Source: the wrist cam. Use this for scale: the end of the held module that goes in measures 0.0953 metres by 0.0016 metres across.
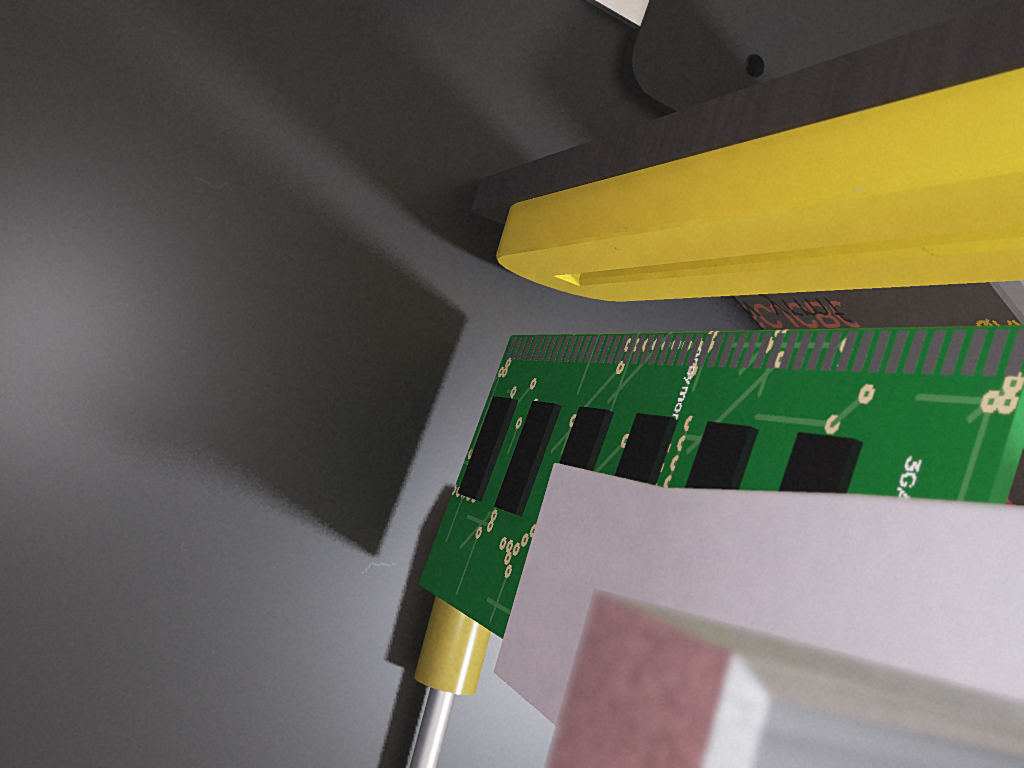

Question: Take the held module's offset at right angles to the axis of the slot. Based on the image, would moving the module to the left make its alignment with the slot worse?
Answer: Yes

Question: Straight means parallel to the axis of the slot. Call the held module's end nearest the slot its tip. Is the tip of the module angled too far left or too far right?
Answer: Too far right

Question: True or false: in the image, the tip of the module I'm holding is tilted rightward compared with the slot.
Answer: True

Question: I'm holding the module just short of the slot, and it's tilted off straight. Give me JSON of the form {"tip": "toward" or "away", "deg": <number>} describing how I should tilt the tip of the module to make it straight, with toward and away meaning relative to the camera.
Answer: {"tip": "toward", "deg": 2}

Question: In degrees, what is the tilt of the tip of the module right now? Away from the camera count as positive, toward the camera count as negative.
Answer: +2°

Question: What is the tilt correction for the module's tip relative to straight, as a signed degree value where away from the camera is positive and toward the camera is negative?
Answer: -2°

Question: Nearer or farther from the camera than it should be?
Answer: farther
